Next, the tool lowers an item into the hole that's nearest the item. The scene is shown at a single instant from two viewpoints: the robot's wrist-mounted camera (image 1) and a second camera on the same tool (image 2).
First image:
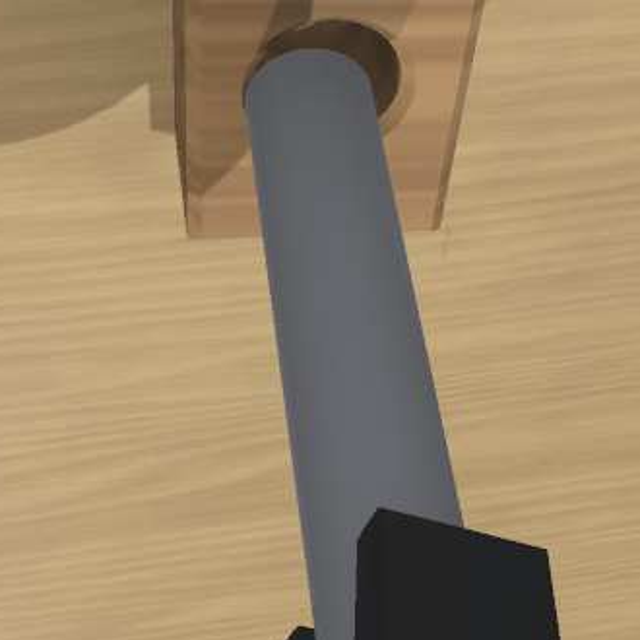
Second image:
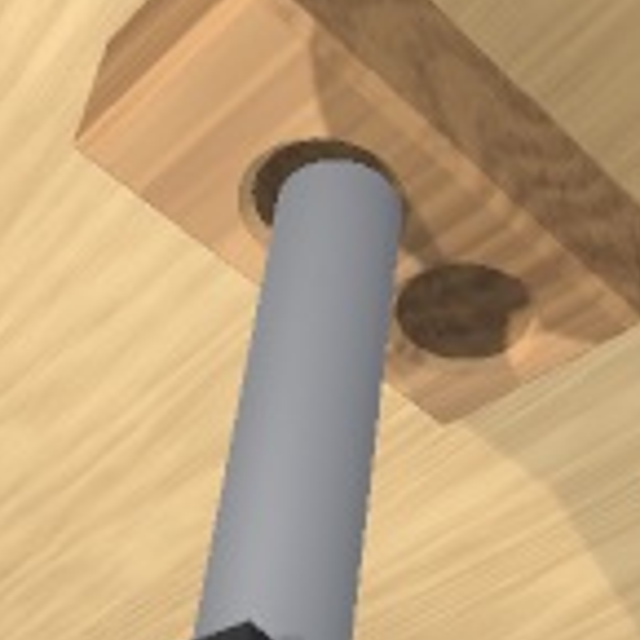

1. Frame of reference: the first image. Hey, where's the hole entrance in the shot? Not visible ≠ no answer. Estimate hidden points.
(329, 90)
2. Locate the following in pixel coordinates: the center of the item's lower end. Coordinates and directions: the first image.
(306, 89)
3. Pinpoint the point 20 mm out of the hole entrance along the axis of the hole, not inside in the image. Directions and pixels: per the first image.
(354, 207)
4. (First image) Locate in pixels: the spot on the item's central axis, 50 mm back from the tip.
(363, 418)
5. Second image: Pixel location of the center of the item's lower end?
(341, 200)
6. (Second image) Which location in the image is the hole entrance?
(322, 208)
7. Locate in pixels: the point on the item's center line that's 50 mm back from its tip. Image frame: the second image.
(289, 529)
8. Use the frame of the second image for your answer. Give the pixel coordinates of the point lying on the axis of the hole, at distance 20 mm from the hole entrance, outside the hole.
(300, 326)
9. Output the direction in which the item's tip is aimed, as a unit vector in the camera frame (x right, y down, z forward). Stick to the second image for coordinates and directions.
[0.14, -0.83, 0.54]
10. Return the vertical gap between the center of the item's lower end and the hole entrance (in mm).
0.3 mm
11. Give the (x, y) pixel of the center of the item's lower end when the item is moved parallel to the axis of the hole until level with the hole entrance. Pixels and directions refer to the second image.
(341, 198)
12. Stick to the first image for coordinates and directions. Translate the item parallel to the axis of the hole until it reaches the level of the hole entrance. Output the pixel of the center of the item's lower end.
(306, 88)
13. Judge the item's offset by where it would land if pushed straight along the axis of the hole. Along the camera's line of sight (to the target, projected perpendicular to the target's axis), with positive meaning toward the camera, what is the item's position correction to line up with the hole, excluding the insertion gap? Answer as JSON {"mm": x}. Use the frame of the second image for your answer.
{"mm": -2.1}
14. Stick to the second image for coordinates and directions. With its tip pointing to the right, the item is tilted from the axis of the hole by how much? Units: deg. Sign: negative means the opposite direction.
-1
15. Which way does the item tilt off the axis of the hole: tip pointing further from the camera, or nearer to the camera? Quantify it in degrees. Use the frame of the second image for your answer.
Further, 1 degree
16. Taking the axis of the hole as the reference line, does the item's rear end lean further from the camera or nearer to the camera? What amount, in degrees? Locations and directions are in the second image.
Nearer, 1 degree
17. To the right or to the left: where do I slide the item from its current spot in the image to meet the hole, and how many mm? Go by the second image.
To the left, 2.0 mm
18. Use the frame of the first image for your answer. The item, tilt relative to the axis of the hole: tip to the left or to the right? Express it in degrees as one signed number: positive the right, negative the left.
+1
